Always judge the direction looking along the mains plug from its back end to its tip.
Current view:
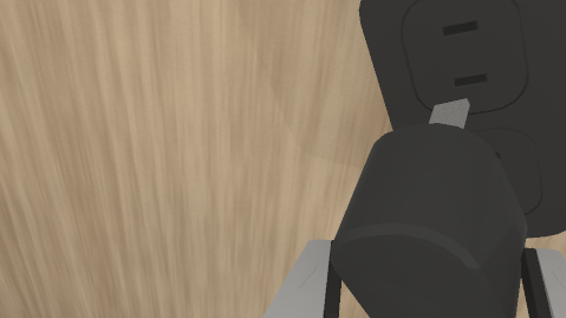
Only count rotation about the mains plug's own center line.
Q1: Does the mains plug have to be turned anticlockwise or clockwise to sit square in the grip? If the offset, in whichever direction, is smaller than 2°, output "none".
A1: clockwise
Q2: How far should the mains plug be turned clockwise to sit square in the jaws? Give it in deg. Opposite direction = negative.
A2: +28
